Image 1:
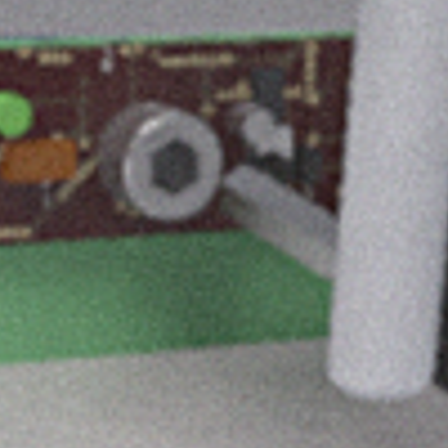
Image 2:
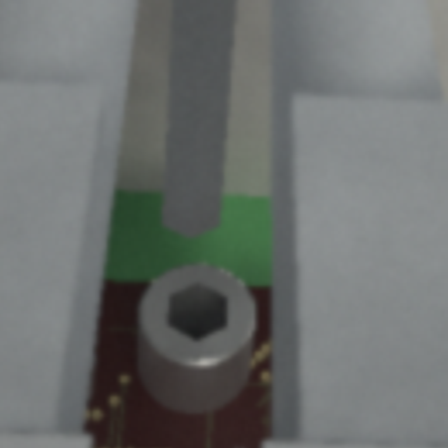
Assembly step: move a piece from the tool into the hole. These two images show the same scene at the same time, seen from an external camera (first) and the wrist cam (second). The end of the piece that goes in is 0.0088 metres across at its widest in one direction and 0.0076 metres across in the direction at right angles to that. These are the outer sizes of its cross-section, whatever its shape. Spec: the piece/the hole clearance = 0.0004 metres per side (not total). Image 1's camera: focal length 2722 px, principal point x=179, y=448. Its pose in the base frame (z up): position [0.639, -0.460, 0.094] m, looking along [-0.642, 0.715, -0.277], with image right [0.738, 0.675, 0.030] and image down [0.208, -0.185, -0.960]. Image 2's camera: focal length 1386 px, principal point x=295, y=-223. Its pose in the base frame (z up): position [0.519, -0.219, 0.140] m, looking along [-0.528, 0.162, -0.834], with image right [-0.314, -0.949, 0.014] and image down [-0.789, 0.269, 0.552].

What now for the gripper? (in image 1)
Tilt the piece's rear end 4 degrees toward the top of the picture, pivoting on its leading end. Move the piece 1.7 mm nearer to the camera. Then guide it straight in.
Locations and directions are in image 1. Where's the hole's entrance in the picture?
x=175, y=167
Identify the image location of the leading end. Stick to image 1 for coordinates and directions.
x=241, y=192
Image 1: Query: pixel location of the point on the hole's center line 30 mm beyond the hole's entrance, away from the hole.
x=262, y=204
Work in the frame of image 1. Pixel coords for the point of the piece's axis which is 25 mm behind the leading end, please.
x=318, y=239
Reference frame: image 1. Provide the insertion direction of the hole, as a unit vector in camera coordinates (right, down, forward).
[-0.42, -0.26, 0.87]
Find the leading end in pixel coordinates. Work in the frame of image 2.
x=191, y=215
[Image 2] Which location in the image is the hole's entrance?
x=197, y=311
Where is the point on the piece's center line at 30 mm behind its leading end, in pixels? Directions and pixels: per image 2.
x=201, y=37
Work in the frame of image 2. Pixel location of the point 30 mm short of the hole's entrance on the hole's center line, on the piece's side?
x=207, y=165
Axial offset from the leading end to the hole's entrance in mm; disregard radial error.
19.7 mm
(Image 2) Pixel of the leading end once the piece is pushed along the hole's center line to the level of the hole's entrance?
x=185, y=308
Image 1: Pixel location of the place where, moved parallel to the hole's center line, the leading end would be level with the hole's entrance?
x=185, y=169
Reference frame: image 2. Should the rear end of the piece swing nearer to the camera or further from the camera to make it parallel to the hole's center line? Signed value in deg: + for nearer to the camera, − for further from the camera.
5
